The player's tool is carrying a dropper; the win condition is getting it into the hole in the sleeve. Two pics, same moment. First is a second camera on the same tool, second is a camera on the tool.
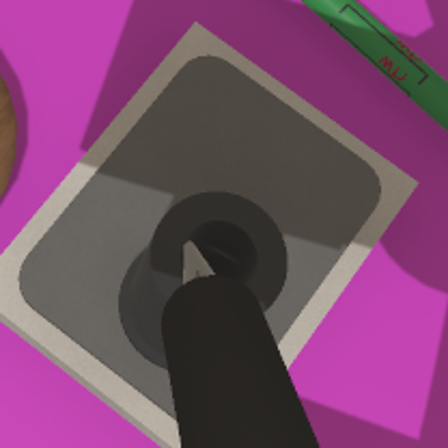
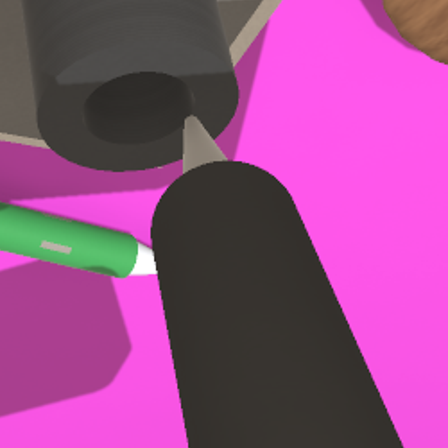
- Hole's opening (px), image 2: x=138, y=109
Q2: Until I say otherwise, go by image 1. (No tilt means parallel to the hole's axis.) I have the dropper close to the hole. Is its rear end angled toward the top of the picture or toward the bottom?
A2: Bottom
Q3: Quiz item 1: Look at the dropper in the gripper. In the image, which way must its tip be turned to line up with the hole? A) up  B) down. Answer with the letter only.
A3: B
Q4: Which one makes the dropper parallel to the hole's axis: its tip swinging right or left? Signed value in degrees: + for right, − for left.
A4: -3
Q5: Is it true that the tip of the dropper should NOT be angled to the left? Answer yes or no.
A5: no
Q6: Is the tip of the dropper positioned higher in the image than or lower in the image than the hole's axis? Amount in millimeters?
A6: 1.2 mm higher
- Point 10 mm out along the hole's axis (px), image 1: x=229, y=243
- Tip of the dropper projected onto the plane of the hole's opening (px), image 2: x=187, y=102
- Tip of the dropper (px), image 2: x=191, y=122
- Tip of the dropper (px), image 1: x=189, y=246
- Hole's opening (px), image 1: x=219, y=257
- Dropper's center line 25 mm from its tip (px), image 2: x=211, y=188
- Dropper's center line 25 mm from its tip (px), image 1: x=203, y=292
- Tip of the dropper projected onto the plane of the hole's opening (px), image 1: x=186, y=250
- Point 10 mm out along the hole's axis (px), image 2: x=149, y=170
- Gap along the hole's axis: 3.4 mm
